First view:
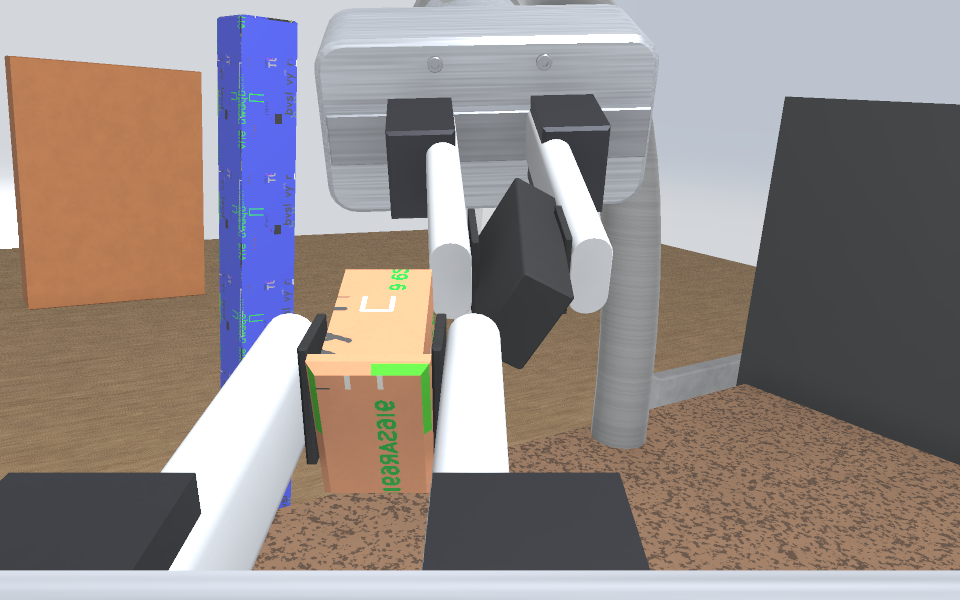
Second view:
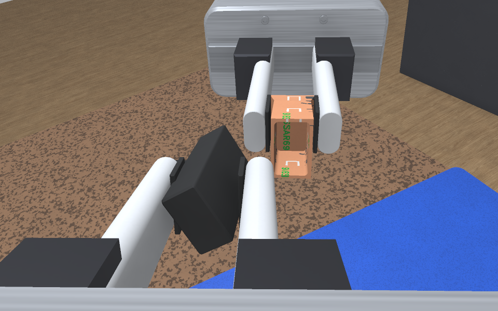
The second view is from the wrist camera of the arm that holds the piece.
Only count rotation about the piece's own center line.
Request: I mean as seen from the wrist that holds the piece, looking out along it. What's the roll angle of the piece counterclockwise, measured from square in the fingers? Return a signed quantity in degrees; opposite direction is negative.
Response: 30
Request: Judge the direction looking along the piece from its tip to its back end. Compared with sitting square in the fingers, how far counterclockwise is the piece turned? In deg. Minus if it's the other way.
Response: -30
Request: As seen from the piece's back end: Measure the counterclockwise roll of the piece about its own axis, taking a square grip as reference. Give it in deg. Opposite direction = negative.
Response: 30
